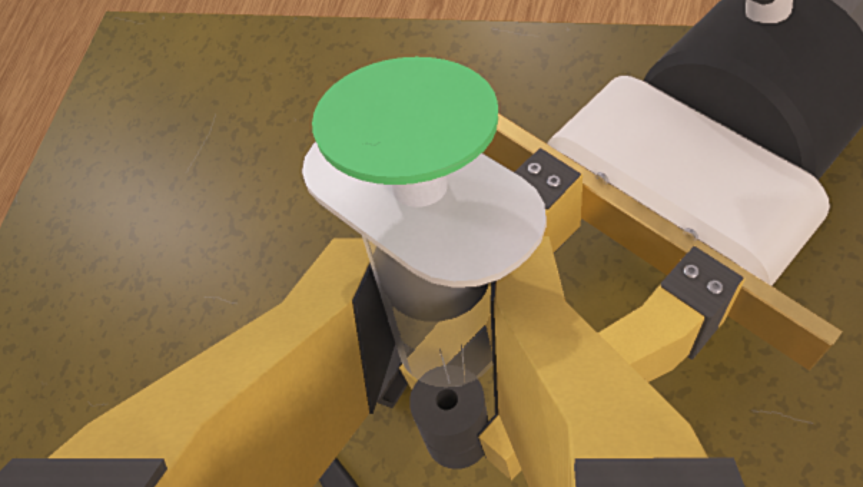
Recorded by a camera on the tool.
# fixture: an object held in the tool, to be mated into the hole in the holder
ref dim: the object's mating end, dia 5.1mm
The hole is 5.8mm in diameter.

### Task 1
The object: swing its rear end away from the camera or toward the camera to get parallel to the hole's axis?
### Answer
toward
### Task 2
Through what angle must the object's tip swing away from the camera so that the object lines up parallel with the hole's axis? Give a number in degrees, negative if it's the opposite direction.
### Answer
6
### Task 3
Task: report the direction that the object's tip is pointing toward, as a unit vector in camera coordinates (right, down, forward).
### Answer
[0.03, 0.60, 0.80]
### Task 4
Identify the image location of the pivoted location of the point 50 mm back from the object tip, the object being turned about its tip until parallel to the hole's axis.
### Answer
[428, 265]
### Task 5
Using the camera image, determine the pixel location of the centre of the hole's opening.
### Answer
[447, 399]
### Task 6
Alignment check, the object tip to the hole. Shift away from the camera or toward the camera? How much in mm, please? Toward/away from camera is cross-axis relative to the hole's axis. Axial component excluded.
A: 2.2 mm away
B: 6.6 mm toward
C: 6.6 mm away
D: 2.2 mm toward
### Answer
A
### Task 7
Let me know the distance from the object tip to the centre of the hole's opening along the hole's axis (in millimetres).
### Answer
15.7 mm
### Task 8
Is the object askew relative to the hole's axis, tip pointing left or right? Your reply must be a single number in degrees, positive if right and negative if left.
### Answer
-2
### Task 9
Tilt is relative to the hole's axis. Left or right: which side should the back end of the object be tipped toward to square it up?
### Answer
Left
